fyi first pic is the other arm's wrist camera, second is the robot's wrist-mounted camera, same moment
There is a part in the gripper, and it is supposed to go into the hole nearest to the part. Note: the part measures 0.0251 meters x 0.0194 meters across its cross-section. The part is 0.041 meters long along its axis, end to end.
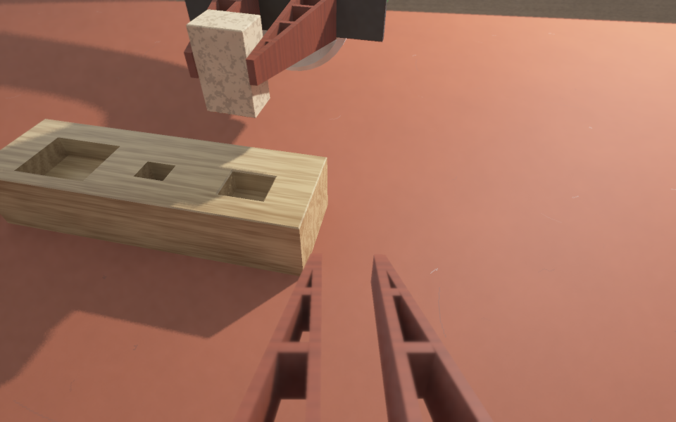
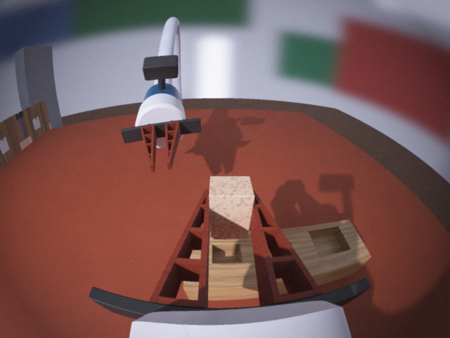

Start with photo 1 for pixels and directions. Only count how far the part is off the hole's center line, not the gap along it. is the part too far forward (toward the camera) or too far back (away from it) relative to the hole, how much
too far back, 5.3 mm

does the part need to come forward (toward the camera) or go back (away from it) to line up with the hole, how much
forward, 5.3 mm

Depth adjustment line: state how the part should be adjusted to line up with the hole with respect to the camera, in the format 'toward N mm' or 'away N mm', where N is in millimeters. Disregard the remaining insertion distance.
toward 5.3 mm

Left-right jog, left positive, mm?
4.3 mm

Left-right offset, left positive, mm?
-4.3 mm

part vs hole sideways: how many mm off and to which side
4.3 mm, right
